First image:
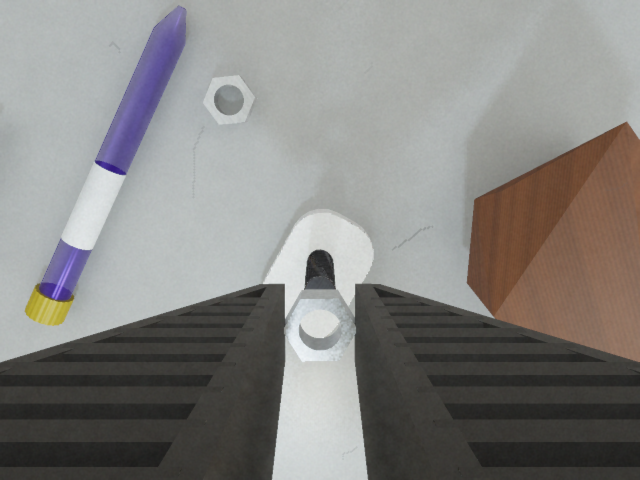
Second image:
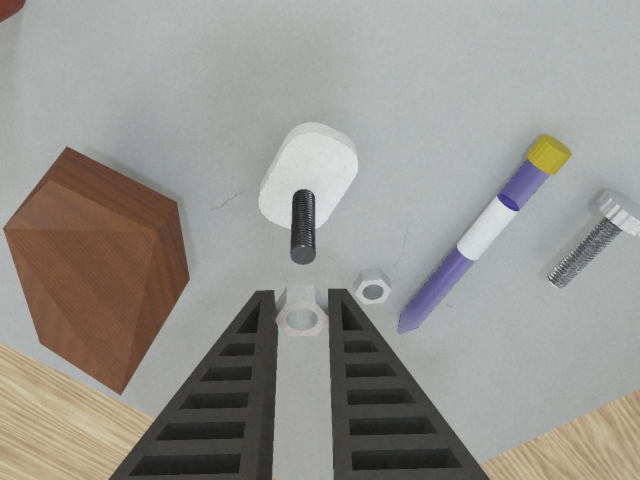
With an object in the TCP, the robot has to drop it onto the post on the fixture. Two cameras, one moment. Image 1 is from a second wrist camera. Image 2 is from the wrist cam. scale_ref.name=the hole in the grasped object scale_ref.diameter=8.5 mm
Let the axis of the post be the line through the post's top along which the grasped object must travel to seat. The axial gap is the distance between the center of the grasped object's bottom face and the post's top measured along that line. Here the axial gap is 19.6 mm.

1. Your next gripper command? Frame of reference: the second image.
It's lined up and straight, so guide it straight on.
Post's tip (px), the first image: (320, 291)
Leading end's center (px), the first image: (320, 318)
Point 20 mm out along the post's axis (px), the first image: (320, 319)
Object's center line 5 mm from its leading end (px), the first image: (320, 327)
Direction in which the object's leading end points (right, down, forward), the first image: [0.00, -0.20, 0.98]
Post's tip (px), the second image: (302, 255)
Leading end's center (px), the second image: (302, 301)
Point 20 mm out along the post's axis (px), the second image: (302, 302)
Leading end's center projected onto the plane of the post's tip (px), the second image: (302, 255)
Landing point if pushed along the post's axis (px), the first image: (320, 291)
